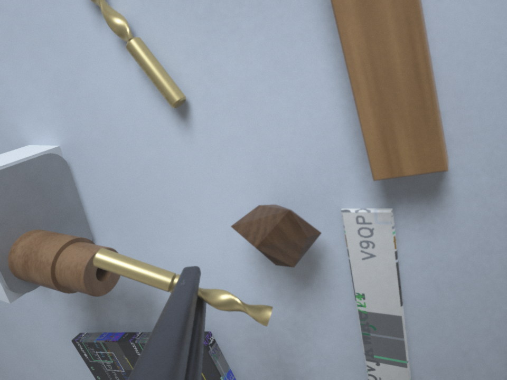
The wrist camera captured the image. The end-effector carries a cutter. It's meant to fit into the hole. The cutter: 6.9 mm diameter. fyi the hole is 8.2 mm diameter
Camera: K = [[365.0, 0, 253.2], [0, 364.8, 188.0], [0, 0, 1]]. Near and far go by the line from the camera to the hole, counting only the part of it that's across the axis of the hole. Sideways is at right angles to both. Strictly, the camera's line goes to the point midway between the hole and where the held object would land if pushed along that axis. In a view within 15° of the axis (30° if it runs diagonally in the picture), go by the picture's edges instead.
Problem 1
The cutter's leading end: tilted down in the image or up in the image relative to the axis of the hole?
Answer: up
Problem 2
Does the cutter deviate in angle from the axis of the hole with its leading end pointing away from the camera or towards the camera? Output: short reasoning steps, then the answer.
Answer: If it were straight, the cutter would be seen about 42° from end-on
It's seen about 69° from end-on
Its rear end leans 69 - 42 = 27° away from the camera, so its leading end points towards the camera
Answer: towards
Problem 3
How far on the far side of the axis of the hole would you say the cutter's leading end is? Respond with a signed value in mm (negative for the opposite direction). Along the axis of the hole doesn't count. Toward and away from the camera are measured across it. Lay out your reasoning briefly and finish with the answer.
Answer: Leading end at (97, 256), hole at (103, 271)
Gap along the axis ≈ 18.7 mm
Pushed straight in, it lands at (63, 249)
Its miss has a component of 45.9 px towards the camera
Scale that way ≈ 2.0 px/mm
Offset = 45.9 / 2.0 = 23.0 mm
Answer: -23.0
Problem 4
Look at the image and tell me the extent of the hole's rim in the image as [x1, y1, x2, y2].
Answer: [95, 262, 111, 281]
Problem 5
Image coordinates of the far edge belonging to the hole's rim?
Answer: (110, 273)
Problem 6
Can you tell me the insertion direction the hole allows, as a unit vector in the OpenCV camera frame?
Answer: [-0.89, -0.07, 0.45]
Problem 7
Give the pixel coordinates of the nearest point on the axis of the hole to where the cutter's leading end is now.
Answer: (136, 279)
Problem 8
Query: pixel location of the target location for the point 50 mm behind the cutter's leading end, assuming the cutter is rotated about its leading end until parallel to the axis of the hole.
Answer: (214, 282)
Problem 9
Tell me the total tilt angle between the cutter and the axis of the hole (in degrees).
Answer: 27 degrees
